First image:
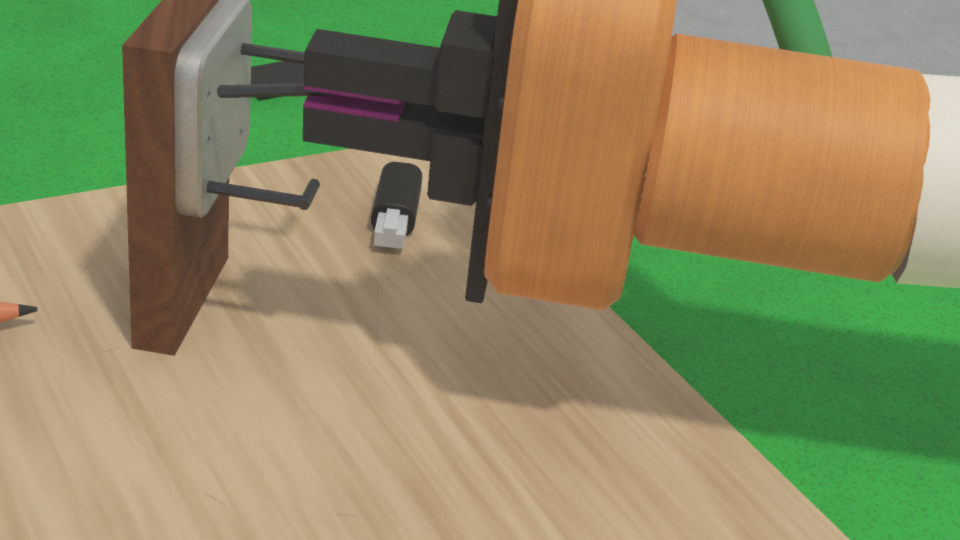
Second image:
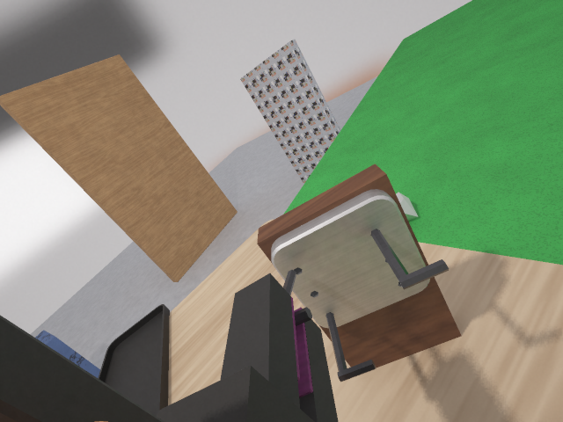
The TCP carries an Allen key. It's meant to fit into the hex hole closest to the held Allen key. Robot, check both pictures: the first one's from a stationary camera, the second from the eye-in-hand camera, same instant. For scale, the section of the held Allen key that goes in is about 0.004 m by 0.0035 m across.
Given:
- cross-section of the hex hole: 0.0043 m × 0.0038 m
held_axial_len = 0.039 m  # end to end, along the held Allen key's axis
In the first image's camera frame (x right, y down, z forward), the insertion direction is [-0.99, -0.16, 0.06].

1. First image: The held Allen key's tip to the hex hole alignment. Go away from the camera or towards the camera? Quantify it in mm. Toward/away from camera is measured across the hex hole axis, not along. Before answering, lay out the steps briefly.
The first image: leading end at (219,91), hex hole at (208,96)
The second image: leading end at (292,273), hex hole at (298,271)
Let g be the gap along the axis, d the offset away from the first image's camera, and s the offset downward in the first image
s ≈ -2.0 mm
In the first image it looks 3.0 mm out along the axis: 0.97 g + 0.26 d = 3.0
In the second image it looks -2.6 mm across the axis (right is positive): 1.0 d - 0.06 s = -2.6
Solving: g = 3.8 mm, d = -2.7 mm
Final answer: away, 2.7 mm
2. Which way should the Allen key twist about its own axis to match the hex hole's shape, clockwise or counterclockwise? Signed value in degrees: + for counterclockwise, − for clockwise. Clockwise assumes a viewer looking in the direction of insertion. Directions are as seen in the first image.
-4
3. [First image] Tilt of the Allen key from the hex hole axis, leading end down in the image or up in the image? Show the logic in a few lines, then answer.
Leading end at (219,91)
20 mm back along its center line: (278,90)
If it were straight, that would be at (282,101)
The difference has a component of 10.6 px up in the image
At about 3.25 px/mm, that's 10.6 / 3.25 = 3.3 mm
Its tail end leans asin(3.3 / 20) = 9° that way, so its leading end points down in the image
Final answer: down
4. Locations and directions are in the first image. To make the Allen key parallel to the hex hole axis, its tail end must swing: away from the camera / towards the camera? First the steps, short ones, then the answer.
If it were straight, the Allen key would be seen about 75° from end-on
It's seen about 64° from end-on
Its tail end leans 75 - 64 = 11° towards the camera, so its leading end points away from the camera
Final answer: away
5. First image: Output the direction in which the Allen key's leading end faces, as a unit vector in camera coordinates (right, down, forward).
[-0.96, -0.01, 0.27]
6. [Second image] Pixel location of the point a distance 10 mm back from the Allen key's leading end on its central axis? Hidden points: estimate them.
(288,284)
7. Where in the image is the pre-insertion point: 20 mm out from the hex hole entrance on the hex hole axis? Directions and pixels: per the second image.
(301,302)
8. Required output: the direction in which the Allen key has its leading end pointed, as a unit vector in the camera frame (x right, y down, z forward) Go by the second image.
[0.21, -0.30, 0.93]
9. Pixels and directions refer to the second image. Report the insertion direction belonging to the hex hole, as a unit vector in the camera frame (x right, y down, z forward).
[0.00, -0.45, 0.89]
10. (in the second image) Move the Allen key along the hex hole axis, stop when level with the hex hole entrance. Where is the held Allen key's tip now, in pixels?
(291,268)
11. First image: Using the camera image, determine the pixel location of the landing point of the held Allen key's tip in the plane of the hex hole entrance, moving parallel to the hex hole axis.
(207,89)
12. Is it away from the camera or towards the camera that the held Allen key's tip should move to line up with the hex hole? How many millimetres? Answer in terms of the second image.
away, 2.2 mm
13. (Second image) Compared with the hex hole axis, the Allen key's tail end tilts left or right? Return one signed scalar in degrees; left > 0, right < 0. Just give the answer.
11
